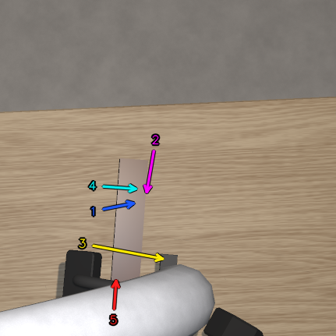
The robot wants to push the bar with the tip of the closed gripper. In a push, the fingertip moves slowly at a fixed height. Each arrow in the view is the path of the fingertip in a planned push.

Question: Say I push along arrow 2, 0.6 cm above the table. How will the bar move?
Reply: It slides along with almost no turn.
